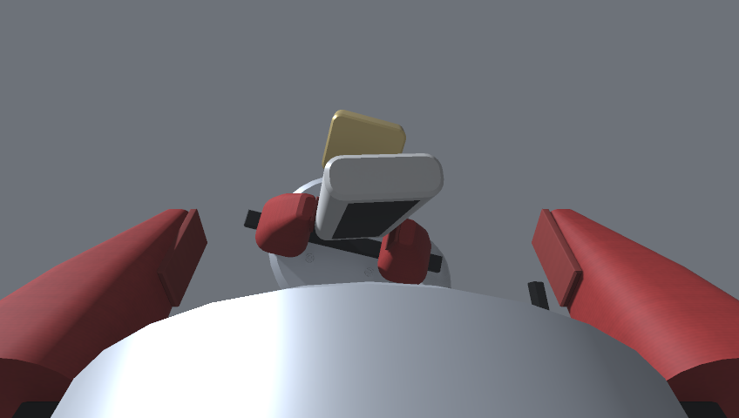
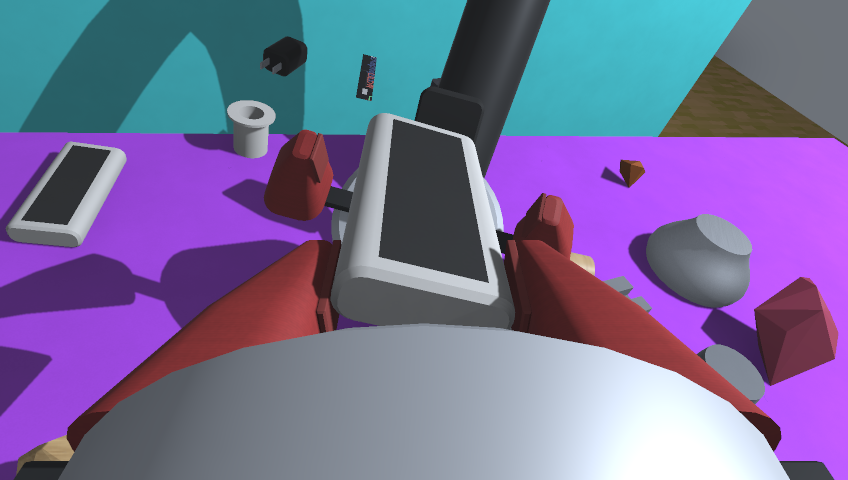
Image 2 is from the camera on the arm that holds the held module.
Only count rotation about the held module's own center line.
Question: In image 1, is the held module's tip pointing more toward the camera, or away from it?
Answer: Toward
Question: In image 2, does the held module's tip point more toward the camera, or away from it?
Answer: Away
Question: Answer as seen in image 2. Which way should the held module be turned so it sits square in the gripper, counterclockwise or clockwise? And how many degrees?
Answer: Counterclockwise, 17°
